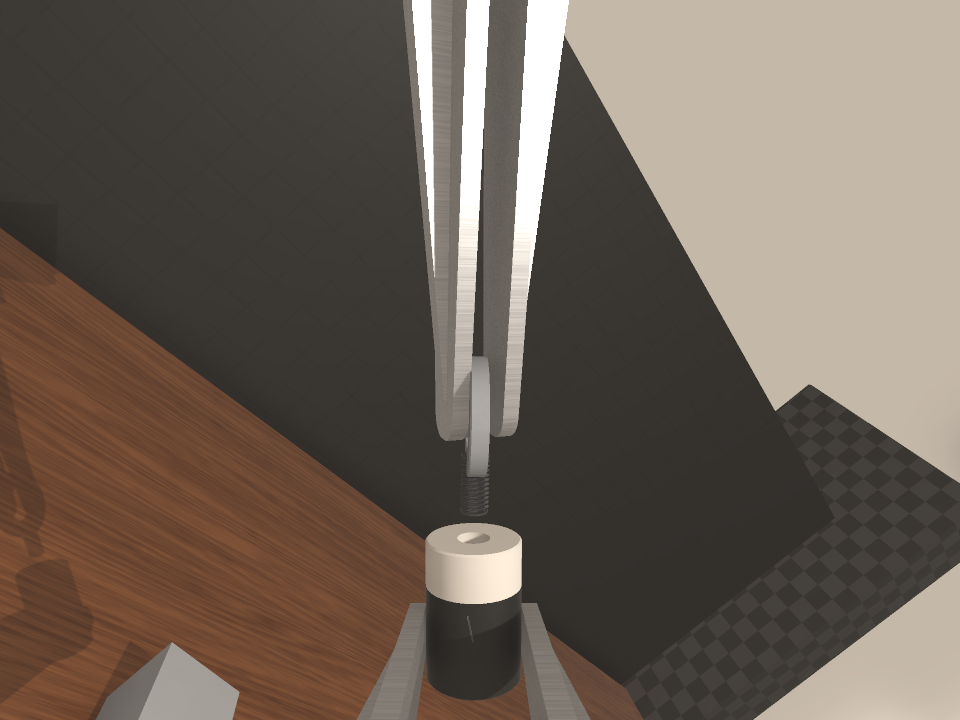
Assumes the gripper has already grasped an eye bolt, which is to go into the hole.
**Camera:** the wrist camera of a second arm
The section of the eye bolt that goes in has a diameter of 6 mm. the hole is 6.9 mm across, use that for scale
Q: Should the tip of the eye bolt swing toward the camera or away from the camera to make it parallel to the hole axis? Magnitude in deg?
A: Toward, 4°
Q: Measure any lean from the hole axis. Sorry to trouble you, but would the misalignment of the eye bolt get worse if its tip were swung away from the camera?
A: Yes
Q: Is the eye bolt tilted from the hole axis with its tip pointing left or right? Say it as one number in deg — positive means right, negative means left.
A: -1
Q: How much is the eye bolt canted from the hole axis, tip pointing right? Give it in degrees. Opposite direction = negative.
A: -1
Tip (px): (473, 511)
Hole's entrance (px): (473, 537)
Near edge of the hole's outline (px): (473, 543)
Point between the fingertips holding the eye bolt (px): (475, 436)
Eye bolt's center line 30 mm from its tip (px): (477, 366)
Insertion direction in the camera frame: [0.00, 1.00, 0.07]
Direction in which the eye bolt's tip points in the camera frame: [-0.02, 0.99, 0.14]
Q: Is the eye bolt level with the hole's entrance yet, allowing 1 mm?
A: No
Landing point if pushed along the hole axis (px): (473, 538)
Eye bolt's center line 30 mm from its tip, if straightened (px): (473, 365)
